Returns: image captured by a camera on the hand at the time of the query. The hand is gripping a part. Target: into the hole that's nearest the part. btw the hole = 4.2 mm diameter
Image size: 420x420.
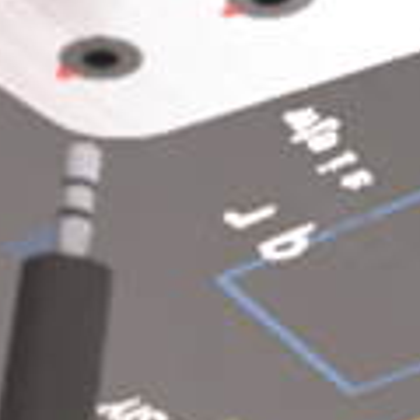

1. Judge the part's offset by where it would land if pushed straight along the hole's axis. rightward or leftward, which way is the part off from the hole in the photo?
leftward
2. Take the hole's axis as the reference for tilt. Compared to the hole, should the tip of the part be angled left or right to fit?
Left.
